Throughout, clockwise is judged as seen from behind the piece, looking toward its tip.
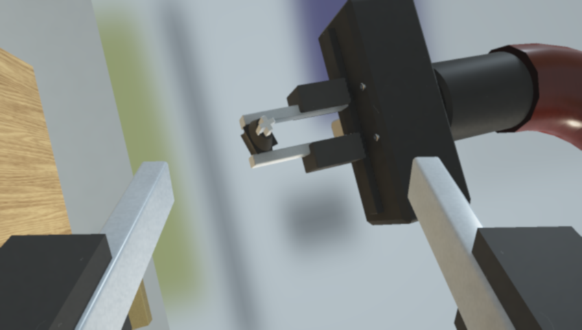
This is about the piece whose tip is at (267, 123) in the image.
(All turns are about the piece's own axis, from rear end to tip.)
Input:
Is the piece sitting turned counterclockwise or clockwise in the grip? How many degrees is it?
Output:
15° clockwise
